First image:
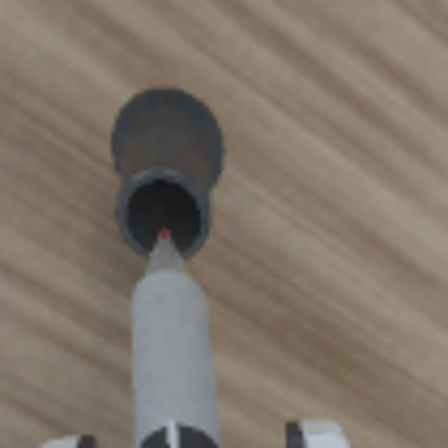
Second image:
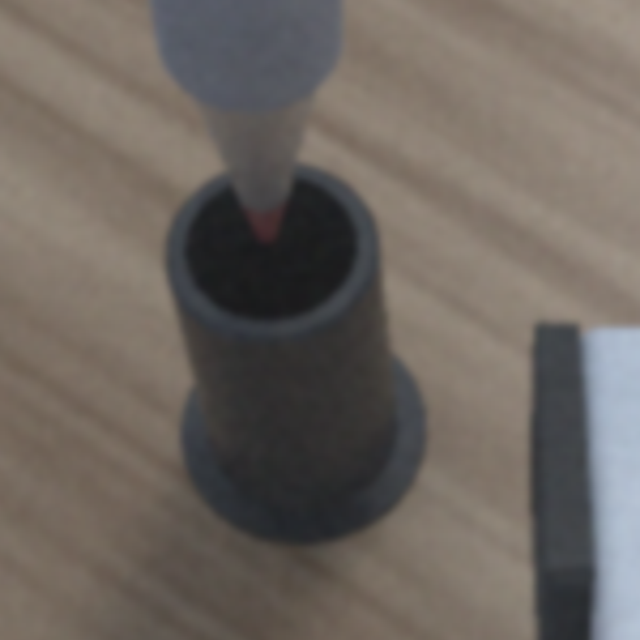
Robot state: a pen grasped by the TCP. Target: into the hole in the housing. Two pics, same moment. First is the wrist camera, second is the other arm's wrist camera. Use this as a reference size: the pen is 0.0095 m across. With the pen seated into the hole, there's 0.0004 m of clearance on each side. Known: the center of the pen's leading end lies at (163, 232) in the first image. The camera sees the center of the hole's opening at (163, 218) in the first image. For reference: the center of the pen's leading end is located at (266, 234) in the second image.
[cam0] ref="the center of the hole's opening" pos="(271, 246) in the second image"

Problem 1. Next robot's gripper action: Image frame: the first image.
Tilt the pen's tail end 4 degrees left, pivoting on its leading end. Move the pen 0.7 mm closer to the camera. Then slide it straight in.
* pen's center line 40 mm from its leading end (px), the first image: (175, 398)
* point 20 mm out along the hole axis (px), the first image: (159, 288)
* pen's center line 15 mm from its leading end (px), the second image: (254, 86)
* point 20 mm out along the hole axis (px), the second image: (233, 36)
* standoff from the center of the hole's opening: 2.4 mm
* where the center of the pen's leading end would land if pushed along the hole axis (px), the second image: (270, 257)
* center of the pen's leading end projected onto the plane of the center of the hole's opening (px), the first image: (164, 224)
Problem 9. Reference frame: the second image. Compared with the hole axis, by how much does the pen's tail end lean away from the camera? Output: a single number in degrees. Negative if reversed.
-2
